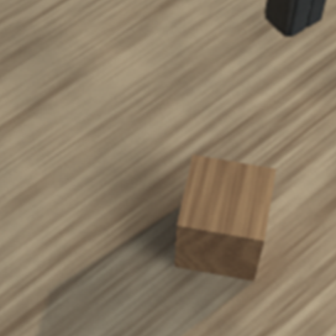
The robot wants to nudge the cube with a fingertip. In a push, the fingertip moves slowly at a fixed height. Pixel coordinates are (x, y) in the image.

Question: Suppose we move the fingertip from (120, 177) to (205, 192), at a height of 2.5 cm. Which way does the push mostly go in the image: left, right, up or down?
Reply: right

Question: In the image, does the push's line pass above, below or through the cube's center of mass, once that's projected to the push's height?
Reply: Above it

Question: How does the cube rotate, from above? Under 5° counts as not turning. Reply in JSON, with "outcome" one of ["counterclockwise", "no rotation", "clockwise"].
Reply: {"outcome": "clockwise"}
